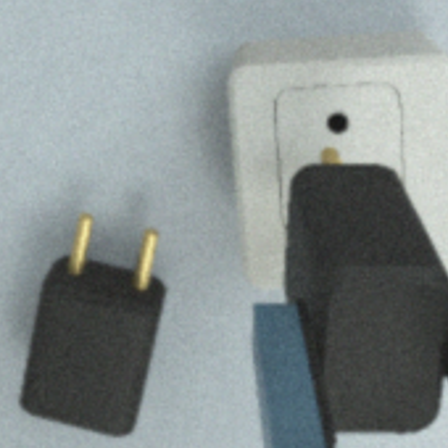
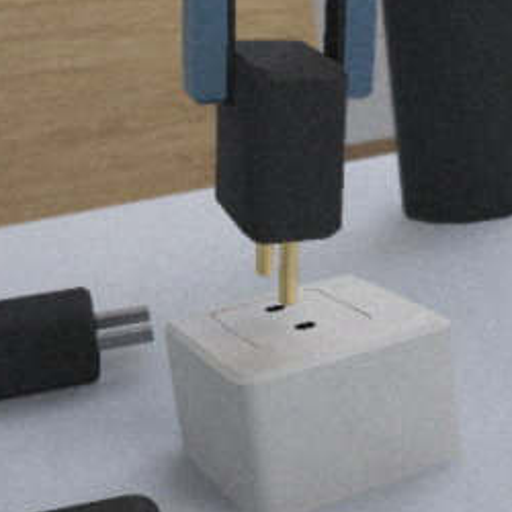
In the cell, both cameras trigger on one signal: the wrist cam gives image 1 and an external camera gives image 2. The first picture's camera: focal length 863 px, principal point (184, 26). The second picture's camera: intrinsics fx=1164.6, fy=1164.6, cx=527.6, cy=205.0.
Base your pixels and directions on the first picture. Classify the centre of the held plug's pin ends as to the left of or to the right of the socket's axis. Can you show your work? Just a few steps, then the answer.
Tip at (326, 190), socket at (340, 160)
Gap along the axis ≈ 9.7 mm
Pushed straight in, it lands at (323, 177)
Its miss has a component of 19.7 px to the left
Scale that way ≈ 4.11 px/mm
Offset = 19.7 / 4.11 = 4.8 mm
So: Left
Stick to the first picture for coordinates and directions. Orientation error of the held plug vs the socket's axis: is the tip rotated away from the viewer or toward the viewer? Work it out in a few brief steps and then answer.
Tip at (326, 190)
50 mm back along its center line: (371, 327)
If it were straight, that would be at (344, 288)
The difference has a component of 45.5 px away from the viewer
At about 5.27 px/mm, that's 45.5 / 5.27 = 8.6 mm
Its back end leans asin(8.6 / 50) = 10° that way, so its tip points toward the viewer
So: Toward
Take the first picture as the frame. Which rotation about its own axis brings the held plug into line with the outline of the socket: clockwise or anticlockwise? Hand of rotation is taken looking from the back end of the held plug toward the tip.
Anticlockwise
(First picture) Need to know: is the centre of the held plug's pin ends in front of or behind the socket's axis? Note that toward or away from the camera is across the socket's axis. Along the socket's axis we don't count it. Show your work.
The first picture: tip at (326, 190), socket at (340, 160)
The second picture: tip at (275, 287), socket at (289, 316)
Let g be the gap along the axis, d the offset away from the first picture's camera, and s the offset to the right in the first picture
s ≈ -4.8 mm
In the first picture it looks 6.1 mm out along the axis: 0.32 g + 0.95 d + 0.03 s = 6.1
In the second picture it looks 7.6 mm out along the axis: 0.95 g - 0.26 d + 0.15 s = 7.6
Solving: g = 9.7 mm, d = 3.3 mm
So: Behind
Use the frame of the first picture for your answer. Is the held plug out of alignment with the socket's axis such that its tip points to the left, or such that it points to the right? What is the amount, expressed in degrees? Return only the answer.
3° left
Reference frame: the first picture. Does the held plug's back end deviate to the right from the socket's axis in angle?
Yes
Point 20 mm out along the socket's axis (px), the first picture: (347, 188)
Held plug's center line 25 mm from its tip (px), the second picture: (277, 191)
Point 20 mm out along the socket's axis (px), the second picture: (280, 241)
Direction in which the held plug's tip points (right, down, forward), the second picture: [-0.09, 0.94, 0.32]
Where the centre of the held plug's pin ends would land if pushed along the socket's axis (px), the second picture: (280, 324)
